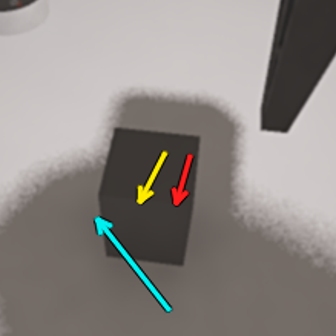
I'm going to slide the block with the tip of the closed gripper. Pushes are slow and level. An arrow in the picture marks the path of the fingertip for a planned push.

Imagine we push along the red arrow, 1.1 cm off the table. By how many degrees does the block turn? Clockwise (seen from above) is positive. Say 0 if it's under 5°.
26
